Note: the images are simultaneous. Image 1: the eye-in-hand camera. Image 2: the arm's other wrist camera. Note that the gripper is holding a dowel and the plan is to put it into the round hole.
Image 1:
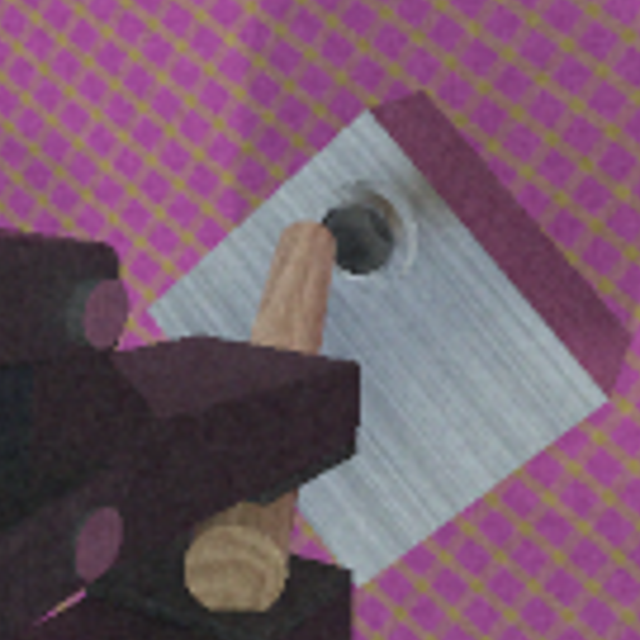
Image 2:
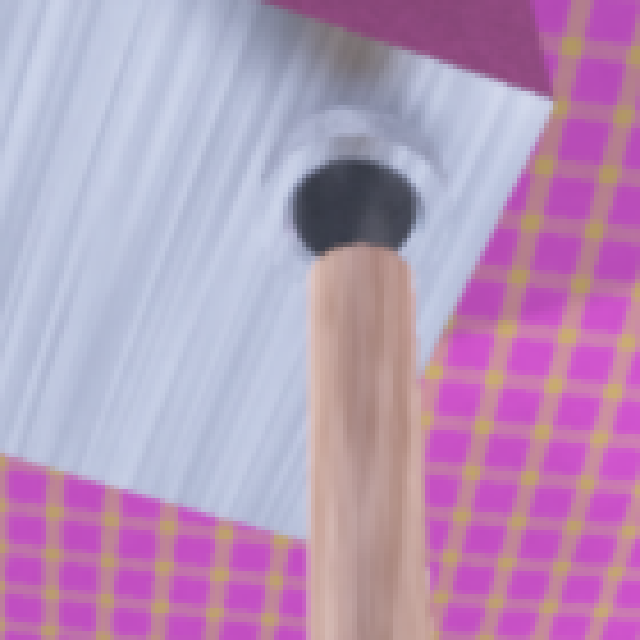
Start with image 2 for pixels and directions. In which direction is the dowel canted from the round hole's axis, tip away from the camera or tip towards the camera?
towards

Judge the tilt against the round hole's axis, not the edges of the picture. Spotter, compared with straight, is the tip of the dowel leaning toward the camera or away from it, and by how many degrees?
Toward the camera, 19°

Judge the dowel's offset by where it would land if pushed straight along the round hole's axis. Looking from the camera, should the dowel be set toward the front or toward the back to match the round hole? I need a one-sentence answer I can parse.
It should be set toward the back.

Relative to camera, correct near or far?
Far
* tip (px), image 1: [306, 247]
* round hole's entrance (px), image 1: [356, 241]
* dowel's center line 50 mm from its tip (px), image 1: [271, 408]
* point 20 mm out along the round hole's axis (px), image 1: [311, 270]
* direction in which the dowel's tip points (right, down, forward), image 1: [0.04, -0.18, 0.98]
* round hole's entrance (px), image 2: [354, 219]
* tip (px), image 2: [361, 278]
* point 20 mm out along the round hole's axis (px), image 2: [354, 343]
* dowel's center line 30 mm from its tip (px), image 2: [369, 593]
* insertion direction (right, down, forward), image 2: [-0.01, -0.52, 0.86]
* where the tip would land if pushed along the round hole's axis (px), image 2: [360, 188]
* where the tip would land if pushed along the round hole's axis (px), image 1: [340, 227]

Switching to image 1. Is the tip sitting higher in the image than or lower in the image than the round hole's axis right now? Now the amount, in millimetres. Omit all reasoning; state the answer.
higher, 2.1 mm

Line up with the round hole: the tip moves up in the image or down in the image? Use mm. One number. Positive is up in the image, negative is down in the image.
-2.1
